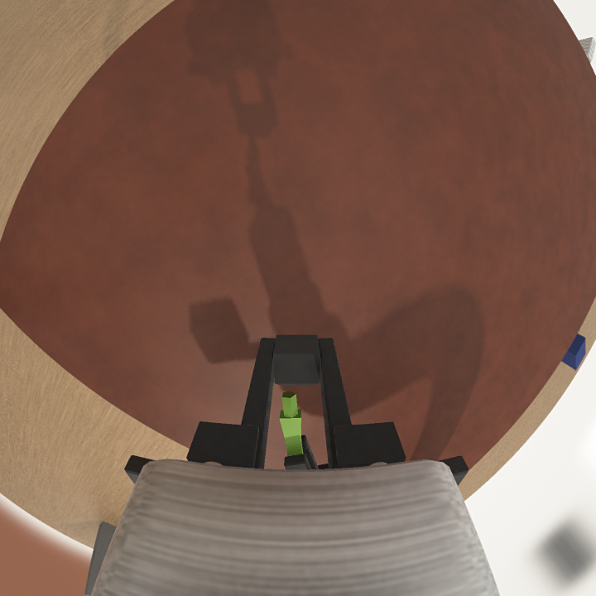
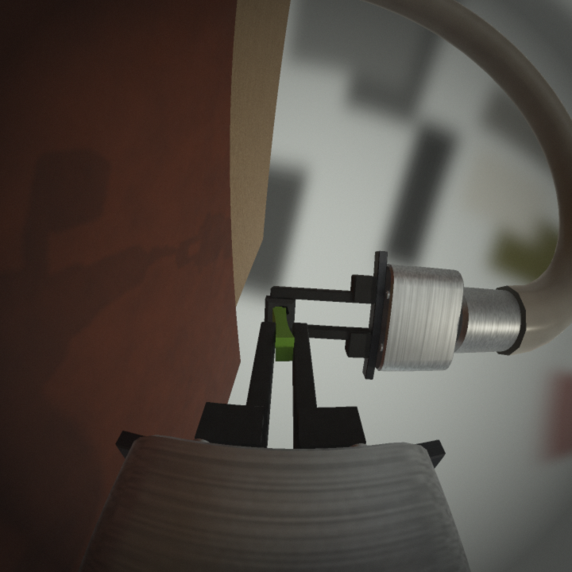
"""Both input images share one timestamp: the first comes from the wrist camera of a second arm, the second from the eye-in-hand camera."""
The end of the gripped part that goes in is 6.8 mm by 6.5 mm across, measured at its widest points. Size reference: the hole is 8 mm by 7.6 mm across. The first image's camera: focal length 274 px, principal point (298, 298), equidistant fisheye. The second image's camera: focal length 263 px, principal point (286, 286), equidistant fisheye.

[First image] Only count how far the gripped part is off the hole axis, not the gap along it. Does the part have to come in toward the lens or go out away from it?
in
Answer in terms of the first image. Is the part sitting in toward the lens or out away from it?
out
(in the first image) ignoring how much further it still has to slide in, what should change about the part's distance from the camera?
make it closer
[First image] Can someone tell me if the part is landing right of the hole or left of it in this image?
It's landing left of it.
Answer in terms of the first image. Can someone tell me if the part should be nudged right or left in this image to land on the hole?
It should be nudged right.
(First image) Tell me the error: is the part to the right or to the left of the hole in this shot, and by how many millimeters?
To the left, 2.0 millimeters
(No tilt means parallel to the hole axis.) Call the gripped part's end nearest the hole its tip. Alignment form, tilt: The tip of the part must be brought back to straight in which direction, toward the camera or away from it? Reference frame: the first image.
The tip must be brought back 4.0° toward the camera.
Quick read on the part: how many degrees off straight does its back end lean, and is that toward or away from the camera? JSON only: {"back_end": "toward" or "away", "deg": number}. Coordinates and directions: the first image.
{"back_end": "toward", "deg": 4.0}
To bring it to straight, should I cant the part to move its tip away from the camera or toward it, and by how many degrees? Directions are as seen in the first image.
Tip toward the camera, 4.0°
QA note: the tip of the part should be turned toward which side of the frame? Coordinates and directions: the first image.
Right
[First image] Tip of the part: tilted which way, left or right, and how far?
4.3° to the left
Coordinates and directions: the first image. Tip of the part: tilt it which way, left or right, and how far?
4.3° to the right
